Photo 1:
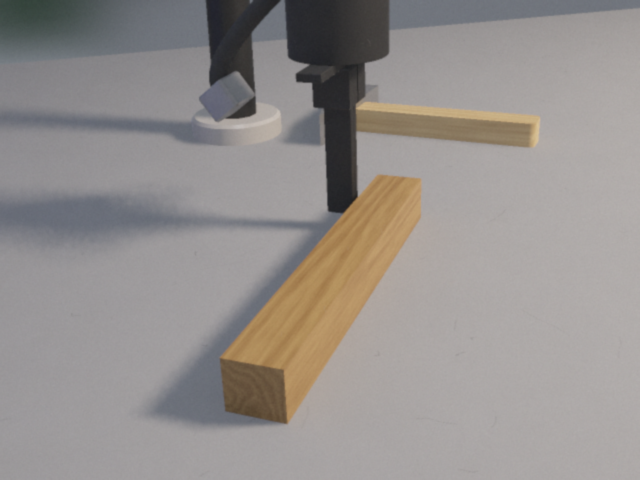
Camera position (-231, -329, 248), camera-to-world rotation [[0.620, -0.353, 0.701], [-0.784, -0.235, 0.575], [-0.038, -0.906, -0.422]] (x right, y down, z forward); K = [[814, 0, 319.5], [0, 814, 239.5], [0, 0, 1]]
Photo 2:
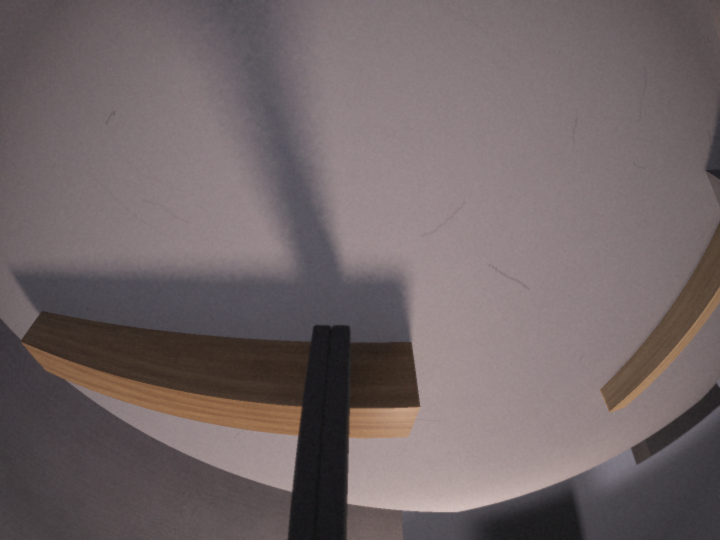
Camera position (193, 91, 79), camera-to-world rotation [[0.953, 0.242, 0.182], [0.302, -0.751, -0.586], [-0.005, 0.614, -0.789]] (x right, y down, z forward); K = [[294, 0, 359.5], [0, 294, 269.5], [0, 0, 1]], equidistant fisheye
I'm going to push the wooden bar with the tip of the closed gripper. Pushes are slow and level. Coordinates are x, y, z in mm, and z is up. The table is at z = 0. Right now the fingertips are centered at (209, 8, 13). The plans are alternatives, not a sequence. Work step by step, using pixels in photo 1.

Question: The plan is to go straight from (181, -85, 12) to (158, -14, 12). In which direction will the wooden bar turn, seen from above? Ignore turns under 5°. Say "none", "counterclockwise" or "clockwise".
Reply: Center of mass: (342, 272)
Path: (430, 257) to (323, 243)
Looking along the push, its line passes 44 mm right of the center of mass.
Pushing on the right turns it counterclockwise.
Answer: counterclockwise

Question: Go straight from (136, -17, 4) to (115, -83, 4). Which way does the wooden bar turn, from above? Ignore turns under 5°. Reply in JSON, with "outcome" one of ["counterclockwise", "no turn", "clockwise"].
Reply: Center of mass: (342, 272)
Path: (307, 267) to (370, 308)
Looking along the push, its line passes 1 mm right of the center of mass.
That leaves almost no lever to turn it.
Answer: {"outcome": "no turn"}

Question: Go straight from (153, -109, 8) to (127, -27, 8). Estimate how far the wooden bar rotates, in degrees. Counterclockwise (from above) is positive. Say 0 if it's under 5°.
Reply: Center of mass: (342, 272)
Path: (441, 289) to (309, 270)
Looking along the push, its line passes 10 mm right of the center of mass.
Pushing on the right turns it counterclockwise.
Answer: 22
